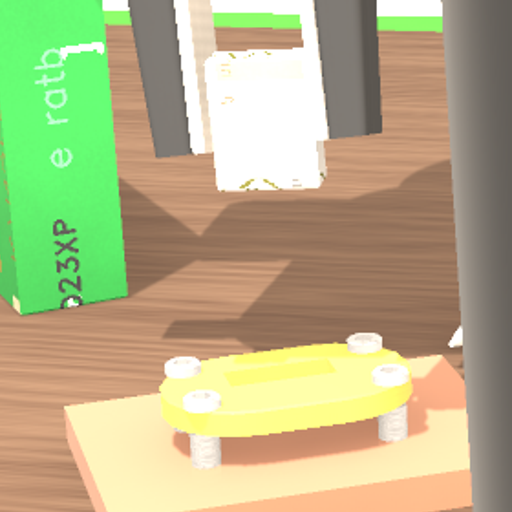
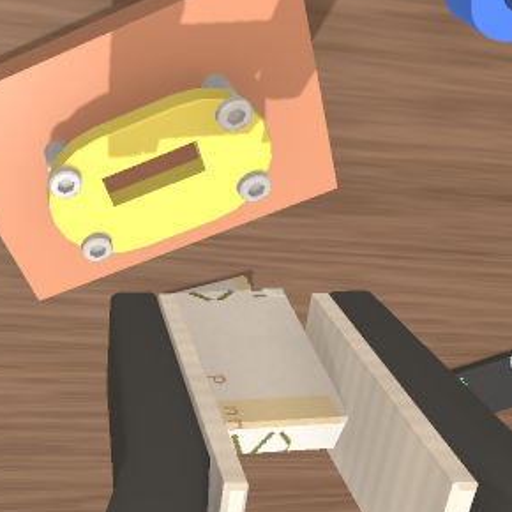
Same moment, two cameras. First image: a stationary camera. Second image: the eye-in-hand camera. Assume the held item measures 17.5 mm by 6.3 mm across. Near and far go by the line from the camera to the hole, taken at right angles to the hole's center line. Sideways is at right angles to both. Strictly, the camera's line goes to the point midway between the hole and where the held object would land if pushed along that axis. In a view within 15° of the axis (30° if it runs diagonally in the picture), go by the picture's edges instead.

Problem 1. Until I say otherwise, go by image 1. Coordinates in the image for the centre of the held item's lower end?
(272, 185)
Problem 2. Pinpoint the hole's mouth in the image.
(279, 372)
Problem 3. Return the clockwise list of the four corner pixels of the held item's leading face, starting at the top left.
(228, 182), (323, 179), (317, 188), (221, 191)
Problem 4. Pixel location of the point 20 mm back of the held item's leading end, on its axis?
(261, 70)
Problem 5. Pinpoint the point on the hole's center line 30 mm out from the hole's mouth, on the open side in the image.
(268, 205)
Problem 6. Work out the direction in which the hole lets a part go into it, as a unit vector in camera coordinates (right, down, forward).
[0.04, 0.95, 0.30]
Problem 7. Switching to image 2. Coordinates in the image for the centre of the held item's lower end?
(217, 303)
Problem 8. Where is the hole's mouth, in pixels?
(154, 174)
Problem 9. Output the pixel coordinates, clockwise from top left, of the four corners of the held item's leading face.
(165, 293), (275, 288), (268, 313), (161, 318)
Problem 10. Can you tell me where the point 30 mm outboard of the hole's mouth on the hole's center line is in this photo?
(204, 285)
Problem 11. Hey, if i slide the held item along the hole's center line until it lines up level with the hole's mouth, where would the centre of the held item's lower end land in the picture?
(158, 175)
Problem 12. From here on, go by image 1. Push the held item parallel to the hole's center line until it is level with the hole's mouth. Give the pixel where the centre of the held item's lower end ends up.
(285, 373)
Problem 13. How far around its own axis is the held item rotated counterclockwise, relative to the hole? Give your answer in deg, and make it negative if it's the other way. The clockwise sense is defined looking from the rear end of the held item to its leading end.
-23
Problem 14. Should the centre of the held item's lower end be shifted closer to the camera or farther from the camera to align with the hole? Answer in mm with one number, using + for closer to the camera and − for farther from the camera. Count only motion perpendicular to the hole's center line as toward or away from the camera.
-0.5
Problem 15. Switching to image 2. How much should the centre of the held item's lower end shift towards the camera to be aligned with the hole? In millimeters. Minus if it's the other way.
0.7
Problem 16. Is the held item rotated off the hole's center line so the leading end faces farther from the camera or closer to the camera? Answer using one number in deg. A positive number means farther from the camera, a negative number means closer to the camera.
0
